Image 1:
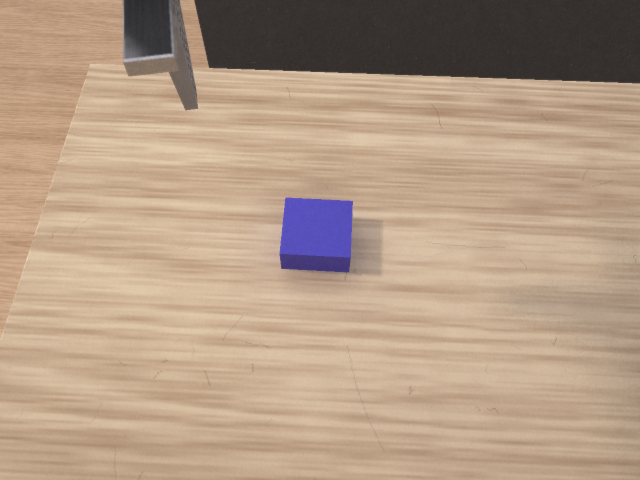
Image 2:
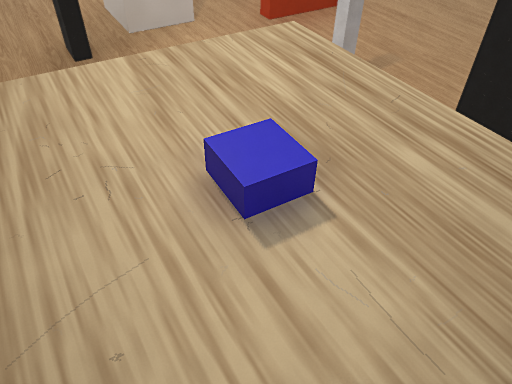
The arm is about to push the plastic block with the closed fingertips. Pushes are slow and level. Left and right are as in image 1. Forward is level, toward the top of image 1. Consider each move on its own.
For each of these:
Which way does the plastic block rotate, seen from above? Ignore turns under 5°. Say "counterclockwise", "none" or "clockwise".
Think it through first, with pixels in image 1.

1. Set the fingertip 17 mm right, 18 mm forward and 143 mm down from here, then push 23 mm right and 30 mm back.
Center of mass: (317, 234)
Path: (262, 234) to (297, 277)
Looking along the push, its line passes 29 mm right of the center of mass.
Pushing on the right turns it counterclockwise.
Answer: counterclockwise

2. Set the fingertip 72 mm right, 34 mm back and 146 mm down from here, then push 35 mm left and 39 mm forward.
Center of mass: (317, 234)
Path: (350, 310) to (294, 253)
Looking along the push, its line passes 20 mm left of the center of mass.
Pushing on the left turns it clockwise.
Answer: clockwise

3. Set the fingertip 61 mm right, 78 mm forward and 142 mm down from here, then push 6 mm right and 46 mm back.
Center of mass: (317, 234)
Path: (331, 158) to (340, 215)
Looking along the push, its line passes 17 mm left of the center of mass.
Pushing on the left turns it clockwise.
Answer: clockwise

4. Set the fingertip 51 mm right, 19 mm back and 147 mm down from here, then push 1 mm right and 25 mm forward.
Center of mass: (317, 234)
Path: (315, 289) to (316, 253)
The line of the push goes through the center of mass.
That leaves almost no lever to turn it.
Answer: none

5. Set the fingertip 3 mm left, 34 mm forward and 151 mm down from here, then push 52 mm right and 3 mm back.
Center of mass: (317, 234)
Path: (234, 219) to (312, 223)
Looking along the push, its line passes 10 mm left of the center of mass.
Pushing on the left turns it clockwise.
Answer: clockwise

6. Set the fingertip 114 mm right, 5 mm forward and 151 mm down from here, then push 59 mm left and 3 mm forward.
Center of mass: (317, 234)
Path: (413, 258) to (322, 253)
Looking along the push, its line passes 12 mm left of the center of mass.
Pushing on the left turns it clockwise.
Answer: clockwise
